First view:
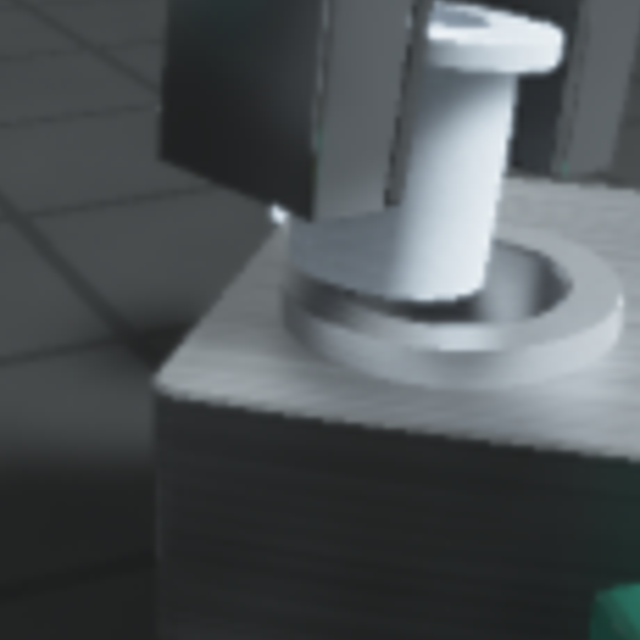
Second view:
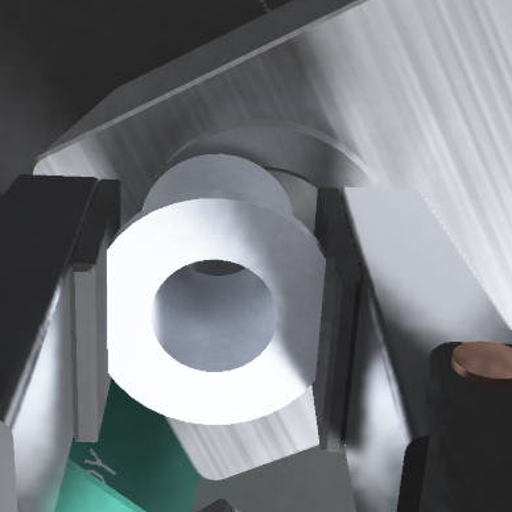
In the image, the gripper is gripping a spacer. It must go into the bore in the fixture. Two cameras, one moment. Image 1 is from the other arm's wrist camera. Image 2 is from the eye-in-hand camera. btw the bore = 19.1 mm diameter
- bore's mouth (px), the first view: (452, 276)
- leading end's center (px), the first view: (384, 263)
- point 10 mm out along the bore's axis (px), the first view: (458, 163)
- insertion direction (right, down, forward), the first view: [-0.02, 0.95, 0.31]
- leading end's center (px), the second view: (217, 228)
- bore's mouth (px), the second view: (262, 256)
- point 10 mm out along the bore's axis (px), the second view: (252, 291)
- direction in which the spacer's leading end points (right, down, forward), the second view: [0.02, -0.43, 0.90]
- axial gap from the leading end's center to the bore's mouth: 2 mm
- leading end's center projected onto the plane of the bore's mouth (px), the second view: (219, 223)
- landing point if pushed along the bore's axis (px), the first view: (383, 281)

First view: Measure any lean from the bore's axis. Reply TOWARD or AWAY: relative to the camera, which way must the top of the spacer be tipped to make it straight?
TOWARD

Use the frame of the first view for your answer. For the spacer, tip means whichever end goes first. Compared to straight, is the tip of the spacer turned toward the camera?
Yes

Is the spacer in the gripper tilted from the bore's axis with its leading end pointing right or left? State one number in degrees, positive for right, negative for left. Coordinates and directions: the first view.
-6.5

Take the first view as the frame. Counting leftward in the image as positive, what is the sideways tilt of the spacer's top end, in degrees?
-6.5°

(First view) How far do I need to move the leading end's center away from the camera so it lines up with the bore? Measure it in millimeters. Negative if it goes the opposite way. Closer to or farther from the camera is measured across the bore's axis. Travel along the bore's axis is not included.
+2
